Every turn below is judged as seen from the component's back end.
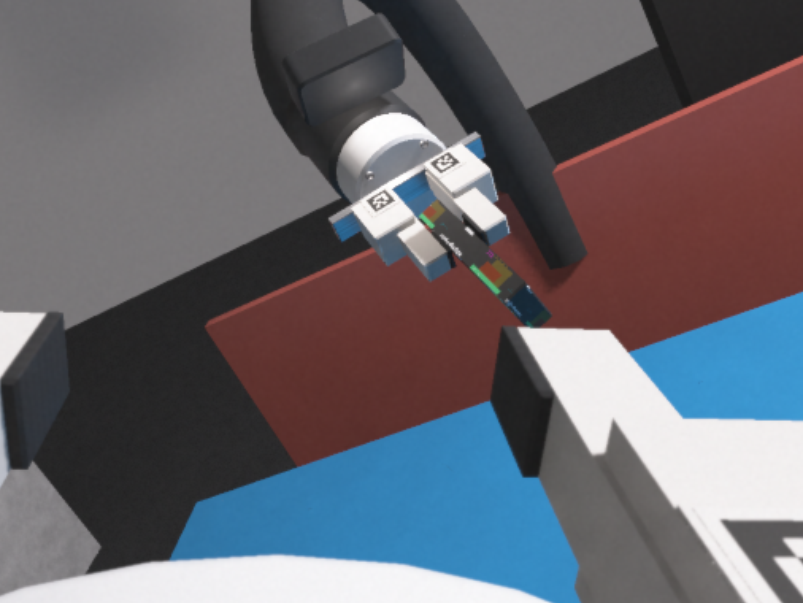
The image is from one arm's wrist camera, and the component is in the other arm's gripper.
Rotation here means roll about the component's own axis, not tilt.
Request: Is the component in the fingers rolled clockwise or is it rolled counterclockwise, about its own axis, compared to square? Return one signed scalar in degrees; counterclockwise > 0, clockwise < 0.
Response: -16
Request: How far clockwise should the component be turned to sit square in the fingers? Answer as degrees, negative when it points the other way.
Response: -16
